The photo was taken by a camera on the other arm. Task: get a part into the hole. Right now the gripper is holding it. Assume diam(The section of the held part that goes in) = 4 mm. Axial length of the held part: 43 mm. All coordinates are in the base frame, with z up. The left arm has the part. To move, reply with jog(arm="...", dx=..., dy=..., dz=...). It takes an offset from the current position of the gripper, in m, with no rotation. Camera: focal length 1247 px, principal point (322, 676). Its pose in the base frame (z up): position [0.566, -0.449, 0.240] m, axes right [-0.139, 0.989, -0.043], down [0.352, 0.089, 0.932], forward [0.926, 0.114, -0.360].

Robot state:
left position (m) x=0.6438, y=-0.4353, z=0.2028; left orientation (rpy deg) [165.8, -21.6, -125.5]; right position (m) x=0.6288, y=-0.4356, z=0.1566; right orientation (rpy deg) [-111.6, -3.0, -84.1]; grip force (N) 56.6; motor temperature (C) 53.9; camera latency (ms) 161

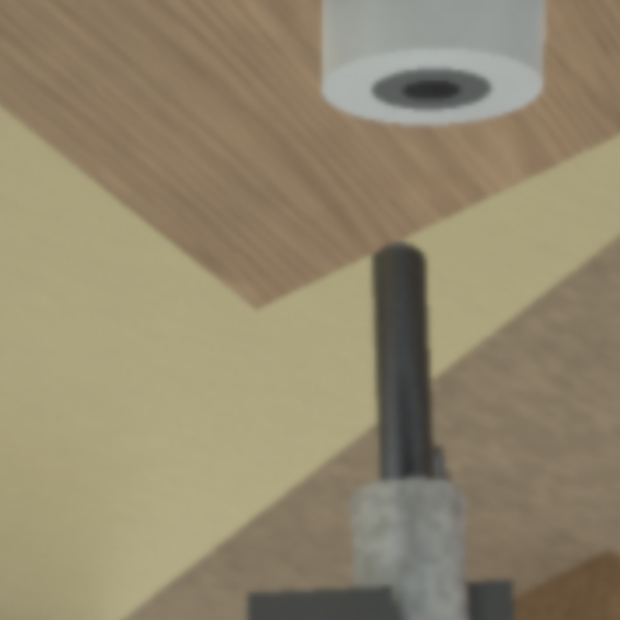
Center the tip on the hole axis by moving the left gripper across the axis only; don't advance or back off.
jog(arm="left", dx=0.0022, dy=0.0027, dz=-0.0014)
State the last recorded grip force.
56.6 N
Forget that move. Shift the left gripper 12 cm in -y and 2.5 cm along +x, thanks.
jog(arm="left", dx=0.0250, dy=-0.1200, dz=0.0000)
